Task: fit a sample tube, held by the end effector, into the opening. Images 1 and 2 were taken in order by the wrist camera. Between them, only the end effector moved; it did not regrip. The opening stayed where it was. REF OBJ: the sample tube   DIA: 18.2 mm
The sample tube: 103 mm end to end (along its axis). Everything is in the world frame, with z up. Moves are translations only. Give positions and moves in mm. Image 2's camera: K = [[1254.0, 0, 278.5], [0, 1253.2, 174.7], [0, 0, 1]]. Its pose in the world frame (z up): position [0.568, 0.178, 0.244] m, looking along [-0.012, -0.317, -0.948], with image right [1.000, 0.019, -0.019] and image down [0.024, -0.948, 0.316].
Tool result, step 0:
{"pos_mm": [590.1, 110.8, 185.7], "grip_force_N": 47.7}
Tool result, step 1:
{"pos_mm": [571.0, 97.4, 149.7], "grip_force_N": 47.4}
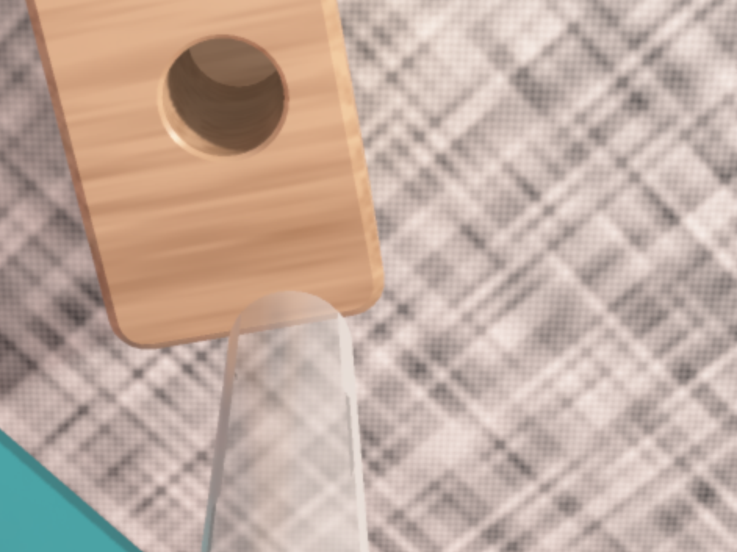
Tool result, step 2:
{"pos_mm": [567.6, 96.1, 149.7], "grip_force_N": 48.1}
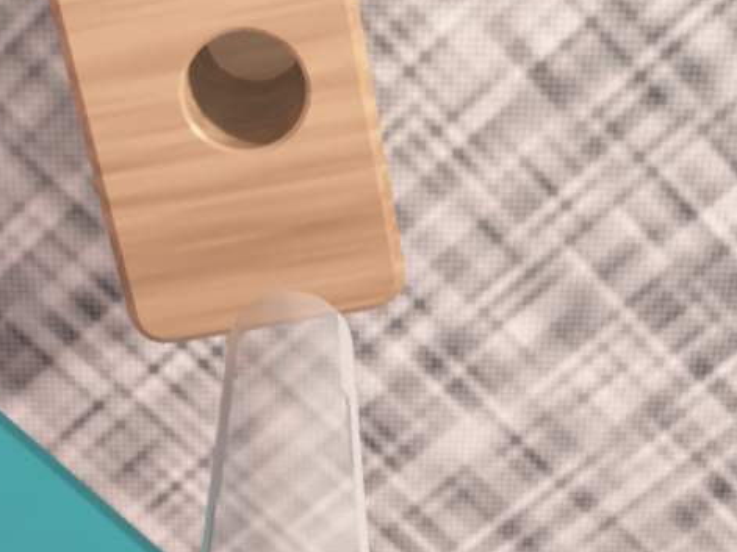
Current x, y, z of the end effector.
[567.6, 96.1, 149.7]
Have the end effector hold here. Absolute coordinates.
[567.6, 96.1, 149.7]
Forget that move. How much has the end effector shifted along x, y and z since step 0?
[-22.5, -14.7, -36.0]
